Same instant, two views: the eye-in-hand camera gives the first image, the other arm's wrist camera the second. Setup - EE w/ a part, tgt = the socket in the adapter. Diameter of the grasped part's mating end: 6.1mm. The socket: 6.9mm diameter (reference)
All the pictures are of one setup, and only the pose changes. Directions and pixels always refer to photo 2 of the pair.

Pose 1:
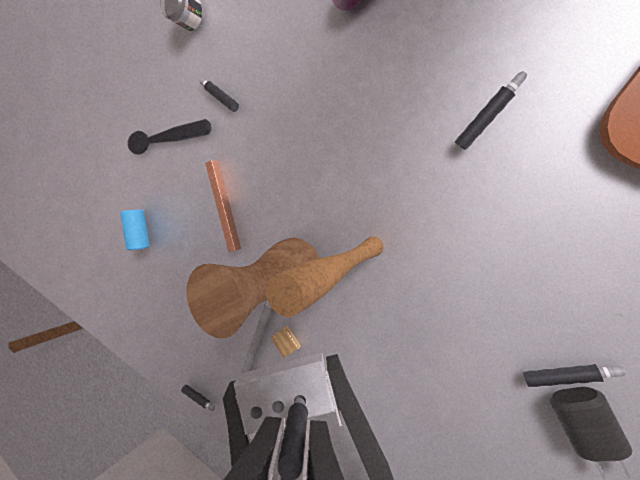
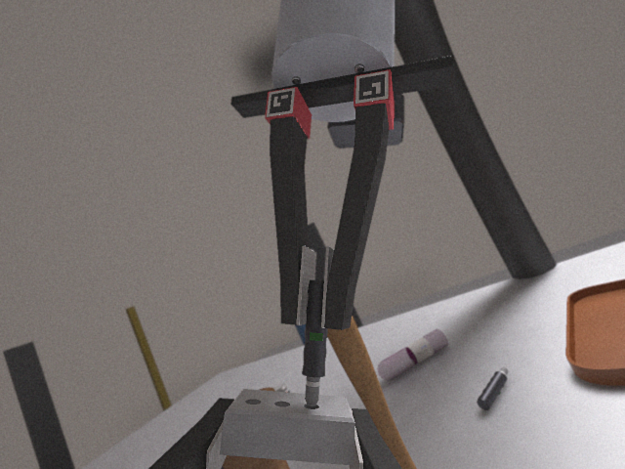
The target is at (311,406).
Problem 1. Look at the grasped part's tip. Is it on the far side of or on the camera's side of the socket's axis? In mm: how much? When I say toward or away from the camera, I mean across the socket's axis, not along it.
0 mm

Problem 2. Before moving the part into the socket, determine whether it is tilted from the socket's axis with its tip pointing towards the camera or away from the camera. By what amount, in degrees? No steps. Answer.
0°

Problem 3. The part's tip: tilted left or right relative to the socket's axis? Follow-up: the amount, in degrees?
0°

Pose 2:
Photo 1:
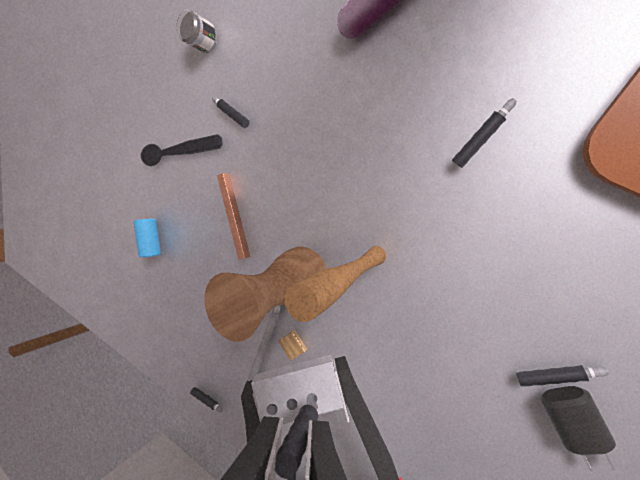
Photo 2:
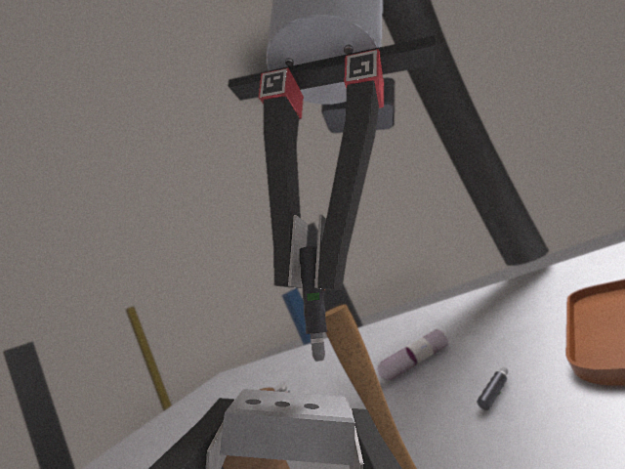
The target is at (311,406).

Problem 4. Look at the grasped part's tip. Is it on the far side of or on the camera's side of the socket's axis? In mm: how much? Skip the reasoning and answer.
far side, 4 mm

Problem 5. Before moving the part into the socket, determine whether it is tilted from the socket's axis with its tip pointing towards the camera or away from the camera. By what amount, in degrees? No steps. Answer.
towards, 4°

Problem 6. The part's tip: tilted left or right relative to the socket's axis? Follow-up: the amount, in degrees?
right, 10°
